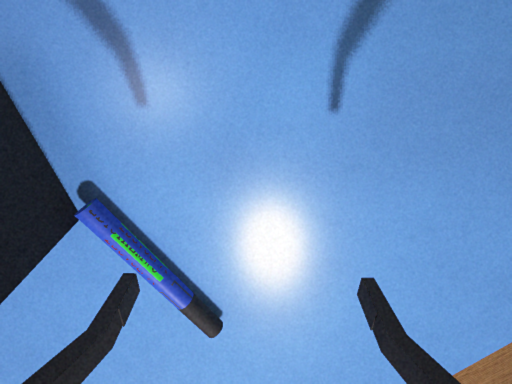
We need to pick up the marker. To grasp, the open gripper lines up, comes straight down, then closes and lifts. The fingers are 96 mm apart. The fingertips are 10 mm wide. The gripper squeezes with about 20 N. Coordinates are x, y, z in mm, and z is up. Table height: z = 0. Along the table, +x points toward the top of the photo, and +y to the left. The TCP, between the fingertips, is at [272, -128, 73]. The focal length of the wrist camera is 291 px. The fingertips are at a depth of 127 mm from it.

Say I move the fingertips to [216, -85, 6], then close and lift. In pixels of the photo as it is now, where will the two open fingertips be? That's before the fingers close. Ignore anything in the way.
[126, 268] and [258, 270]

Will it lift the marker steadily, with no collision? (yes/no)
yes

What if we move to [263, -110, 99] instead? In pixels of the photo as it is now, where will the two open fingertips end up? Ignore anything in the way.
[70, 350] and [328, 353]

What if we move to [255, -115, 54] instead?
[133, 277] and [317, 280]
